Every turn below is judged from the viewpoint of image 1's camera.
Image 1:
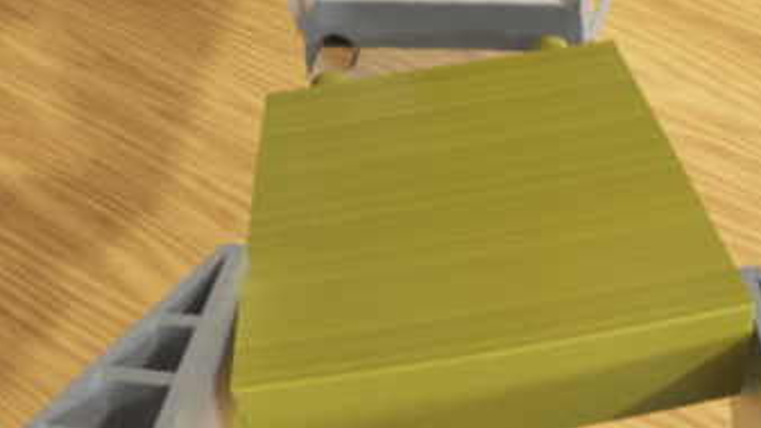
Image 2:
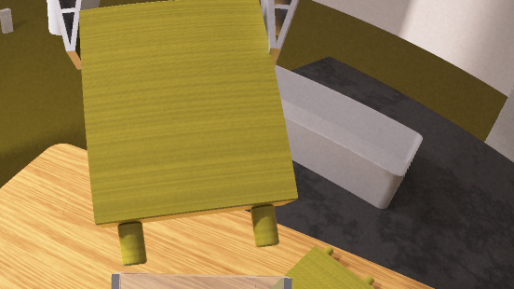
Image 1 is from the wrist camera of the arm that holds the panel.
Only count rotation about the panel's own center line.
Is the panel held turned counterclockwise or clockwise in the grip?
counterclockwise

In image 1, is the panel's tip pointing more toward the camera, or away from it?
away

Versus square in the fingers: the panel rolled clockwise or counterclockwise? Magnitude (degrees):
counterclockwise, 8°
